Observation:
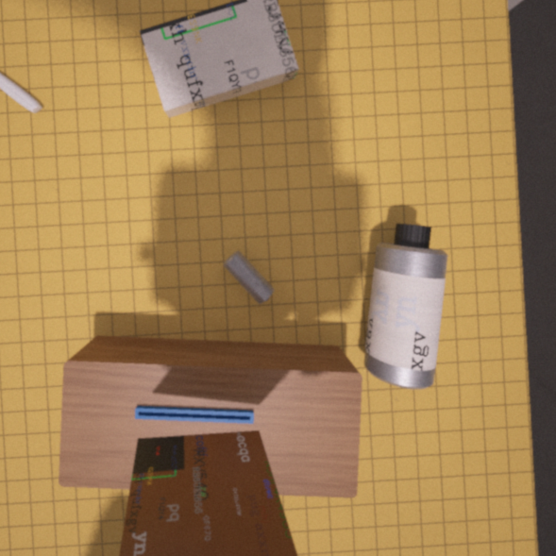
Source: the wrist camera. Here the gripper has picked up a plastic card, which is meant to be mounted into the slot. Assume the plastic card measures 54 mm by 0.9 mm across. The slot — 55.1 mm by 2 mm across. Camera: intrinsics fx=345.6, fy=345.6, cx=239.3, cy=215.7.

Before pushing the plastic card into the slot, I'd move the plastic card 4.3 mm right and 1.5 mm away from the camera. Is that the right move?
No. That move goes the wrong way. Swing the plastic card's back end 11° left and 5° toward the camera, pivoting on its tip. Shift the plastic card 4.3 mm left and 1.5 mm away from the camera. Then slide it straight in.

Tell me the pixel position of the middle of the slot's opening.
[194, 415]

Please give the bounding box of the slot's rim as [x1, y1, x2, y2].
[139, 411, 249, 420]

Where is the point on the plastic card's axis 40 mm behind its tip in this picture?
[207, 523]

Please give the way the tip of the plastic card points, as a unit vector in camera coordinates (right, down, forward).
[-0.17, -0.12, 0.98]

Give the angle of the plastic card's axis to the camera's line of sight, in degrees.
39°

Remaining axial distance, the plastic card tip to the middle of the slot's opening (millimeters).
15.5 mm

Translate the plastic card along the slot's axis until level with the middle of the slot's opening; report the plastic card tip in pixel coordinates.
[203, 414]
